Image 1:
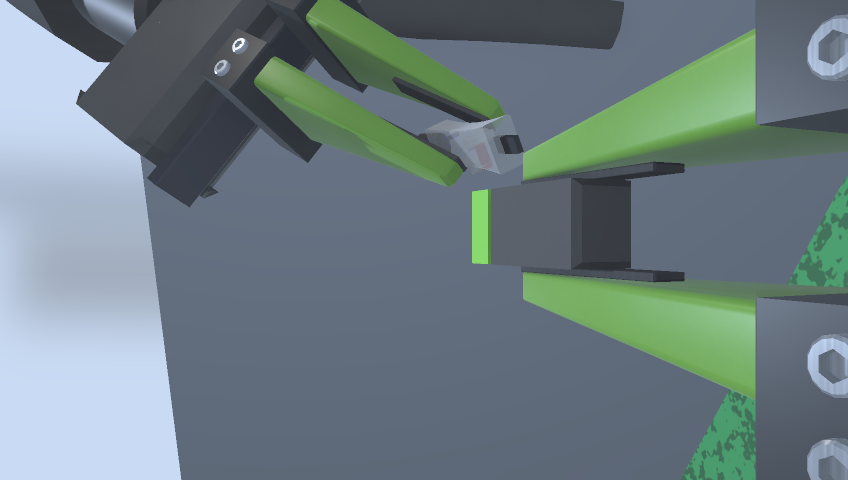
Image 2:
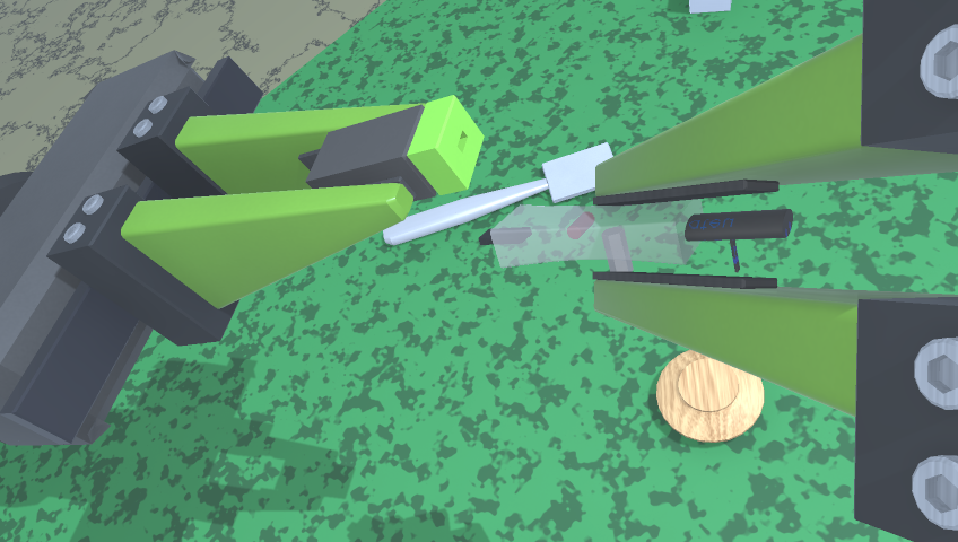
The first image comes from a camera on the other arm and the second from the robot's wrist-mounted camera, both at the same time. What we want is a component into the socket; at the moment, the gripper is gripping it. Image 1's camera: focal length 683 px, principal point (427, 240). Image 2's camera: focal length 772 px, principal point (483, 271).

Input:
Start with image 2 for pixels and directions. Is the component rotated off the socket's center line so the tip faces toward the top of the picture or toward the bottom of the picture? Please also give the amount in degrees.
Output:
Up, 6°
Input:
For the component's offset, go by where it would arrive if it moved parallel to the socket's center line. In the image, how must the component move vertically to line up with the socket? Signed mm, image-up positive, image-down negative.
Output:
+17.8 mm
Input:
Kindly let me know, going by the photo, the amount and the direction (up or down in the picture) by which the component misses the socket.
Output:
Down, 17.8 mm
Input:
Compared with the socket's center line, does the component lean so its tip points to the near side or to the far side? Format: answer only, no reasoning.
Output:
Far side
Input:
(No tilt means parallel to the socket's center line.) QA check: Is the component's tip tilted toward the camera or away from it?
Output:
The tip is tilted 5° away from the camera.
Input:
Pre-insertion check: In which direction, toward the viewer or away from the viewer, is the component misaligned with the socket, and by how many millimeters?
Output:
Toward the viewer, 7.5 mm
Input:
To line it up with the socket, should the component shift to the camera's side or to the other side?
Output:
the other side
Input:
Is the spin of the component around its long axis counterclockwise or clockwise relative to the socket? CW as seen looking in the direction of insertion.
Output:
Clockwise
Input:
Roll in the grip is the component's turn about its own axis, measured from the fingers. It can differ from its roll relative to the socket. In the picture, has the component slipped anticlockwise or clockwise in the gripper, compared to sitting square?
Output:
anticlockwise
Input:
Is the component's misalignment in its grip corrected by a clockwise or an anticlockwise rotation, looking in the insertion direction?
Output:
Clockwise
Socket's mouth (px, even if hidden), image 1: (496, 227)
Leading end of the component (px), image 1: (518, 144)
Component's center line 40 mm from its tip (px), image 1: (441, 144)
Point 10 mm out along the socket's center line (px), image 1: (473, 228)
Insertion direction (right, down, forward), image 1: [0.41, 0.00, -0.91]
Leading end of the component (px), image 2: (484, 236)
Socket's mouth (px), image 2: (462, 141)
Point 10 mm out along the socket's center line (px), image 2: (508, 129)
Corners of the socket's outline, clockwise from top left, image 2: (462, 129), (467, 136), (462, 153), (457, 146)
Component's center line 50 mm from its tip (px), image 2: (772, 223)
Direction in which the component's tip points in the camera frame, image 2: [-0.82, 0.01, 0.58]
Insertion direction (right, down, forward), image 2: [-0.84, 0.13, 0.53]
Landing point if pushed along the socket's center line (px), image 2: (462, 240)
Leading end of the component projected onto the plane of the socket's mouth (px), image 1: (531, 141)
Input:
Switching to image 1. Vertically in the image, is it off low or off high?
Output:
High
